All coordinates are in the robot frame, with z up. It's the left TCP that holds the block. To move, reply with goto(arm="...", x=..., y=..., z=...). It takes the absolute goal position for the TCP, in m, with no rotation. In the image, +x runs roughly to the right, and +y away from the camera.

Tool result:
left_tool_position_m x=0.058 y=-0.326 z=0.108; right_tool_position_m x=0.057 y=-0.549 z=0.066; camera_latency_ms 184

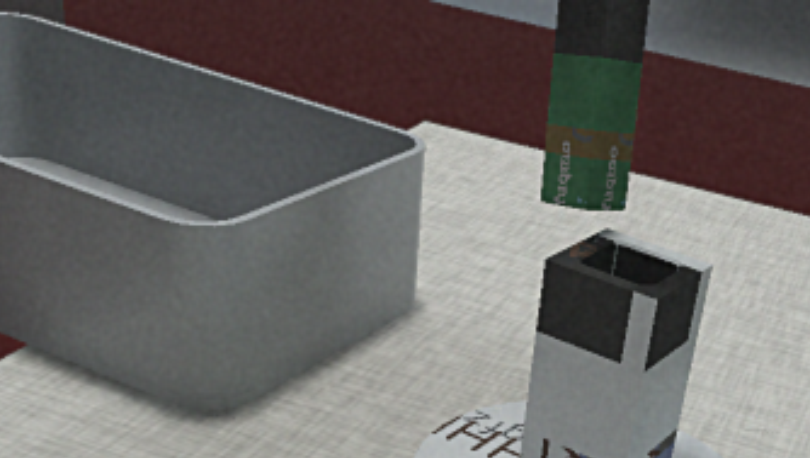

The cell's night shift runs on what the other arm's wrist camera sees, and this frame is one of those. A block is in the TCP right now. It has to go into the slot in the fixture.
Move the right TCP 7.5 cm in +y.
goto(arm="right", x=0.057, y=-0.474, z=0.066)
